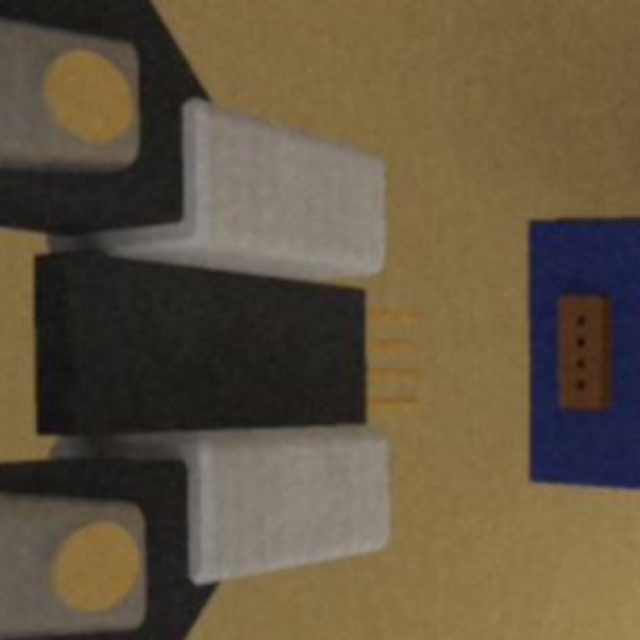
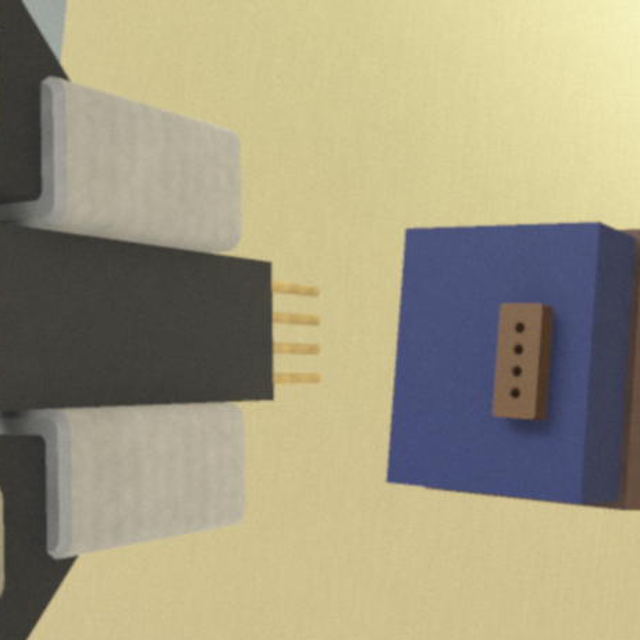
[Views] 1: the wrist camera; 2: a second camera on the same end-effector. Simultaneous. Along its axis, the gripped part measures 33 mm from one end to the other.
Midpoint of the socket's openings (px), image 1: [579, 352]
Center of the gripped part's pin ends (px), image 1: [413, 360]
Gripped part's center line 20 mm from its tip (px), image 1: [228, 351]
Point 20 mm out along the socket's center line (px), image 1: [492, 360]
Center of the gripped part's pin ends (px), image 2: [315, 334]
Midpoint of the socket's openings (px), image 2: [517, 360]
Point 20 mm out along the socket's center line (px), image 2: [412, 343]
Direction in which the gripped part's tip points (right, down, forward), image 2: [0.39, 0.00, 0.92]
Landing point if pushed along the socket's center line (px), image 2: [516, 365]
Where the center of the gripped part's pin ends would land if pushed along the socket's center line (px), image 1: [580, 347]
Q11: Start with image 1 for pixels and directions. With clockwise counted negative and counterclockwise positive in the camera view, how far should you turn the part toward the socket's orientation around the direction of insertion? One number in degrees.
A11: -3°
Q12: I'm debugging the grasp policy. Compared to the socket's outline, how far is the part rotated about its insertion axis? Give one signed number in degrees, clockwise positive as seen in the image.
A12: -3°
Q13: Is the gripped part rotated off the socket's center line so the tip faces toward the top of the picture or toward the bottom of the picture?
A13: Down
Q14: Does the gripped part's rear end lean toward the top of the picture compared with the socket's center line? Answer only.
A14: Yes
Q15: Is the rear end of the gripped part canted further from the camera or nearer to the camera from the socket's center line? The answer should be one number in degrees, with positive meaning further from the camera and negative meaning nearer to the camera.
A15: 5
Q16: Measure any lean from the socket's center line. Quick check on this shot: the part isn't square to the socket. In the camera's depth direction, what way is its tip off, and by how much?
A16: Toward the camera, 5°
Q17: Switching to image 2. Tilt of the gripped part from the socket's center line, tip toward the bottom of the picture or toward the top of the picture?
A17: Up
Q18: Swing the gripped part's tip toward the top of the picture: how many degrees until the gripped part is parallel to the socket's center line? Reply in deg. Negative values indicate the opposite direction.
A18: -4
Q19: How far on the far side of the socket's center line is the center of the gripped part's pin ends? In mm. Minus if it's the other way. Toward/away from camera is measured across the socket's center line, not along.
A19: 0.0
